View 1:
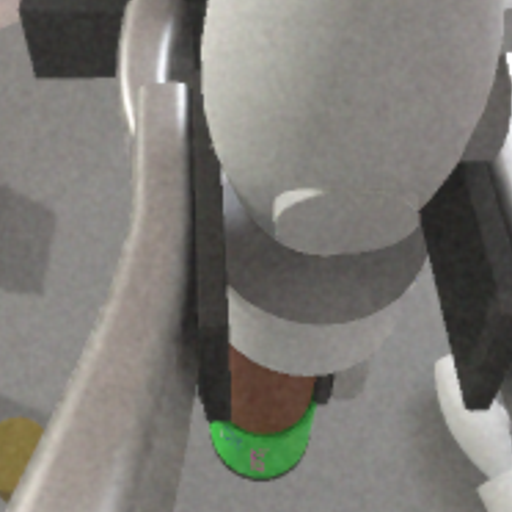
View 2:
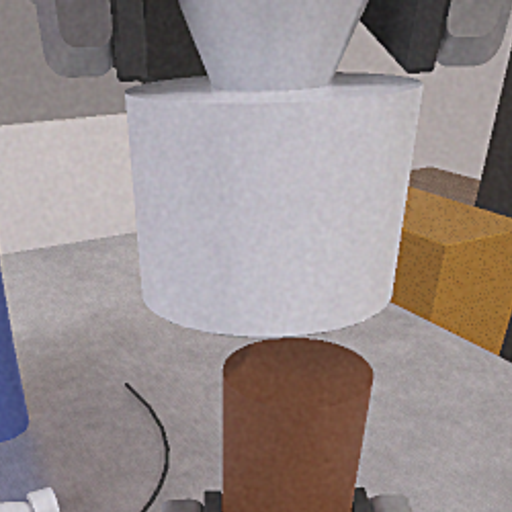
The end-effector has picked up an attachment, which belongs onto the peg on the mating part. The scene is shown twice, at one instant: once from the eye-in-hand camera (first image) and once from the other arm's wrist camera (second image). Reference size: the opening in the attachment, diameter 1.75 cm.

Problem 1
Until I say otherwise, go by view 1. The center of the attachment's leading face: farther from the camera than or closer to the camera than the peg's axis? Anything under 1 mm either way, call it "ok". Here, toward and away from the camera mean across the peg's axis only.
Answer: ok
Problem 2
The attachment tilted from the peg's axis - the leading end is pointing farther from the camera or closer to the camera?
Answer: Farther
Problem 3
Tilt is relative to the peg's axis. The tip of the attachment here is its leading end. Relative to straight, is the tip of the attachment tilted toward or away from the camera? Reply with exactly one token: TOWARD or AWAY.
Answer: AWAY
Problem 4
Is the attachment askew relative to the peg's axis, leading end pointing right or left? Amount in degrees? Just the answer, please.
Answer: Left, 1°
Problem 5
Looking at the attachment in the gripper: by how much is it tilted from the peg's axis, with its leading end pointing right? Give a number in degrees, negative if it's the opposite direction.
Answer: -1
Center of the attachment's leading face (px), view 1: (302, 275)
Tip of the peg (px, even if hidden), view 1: (269, 296)
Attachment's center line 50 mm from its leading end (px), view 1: (348, 36)
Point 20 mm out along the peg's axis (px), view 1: (274, 229)
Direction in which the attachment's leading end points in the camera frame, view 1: [0.01, 0.54, 0.84]
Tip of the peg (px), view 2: (297, 369)
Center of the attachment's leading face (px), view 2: (265, 290)
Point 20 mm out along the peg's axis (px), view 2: (313, 176)
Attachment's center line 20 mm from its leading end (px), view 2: (271, 61)
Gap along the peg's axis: 8.9 mm
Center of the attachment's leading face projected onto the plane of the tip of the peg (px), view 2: (261, 366)
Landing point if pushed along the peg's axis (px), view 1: (298, 302)
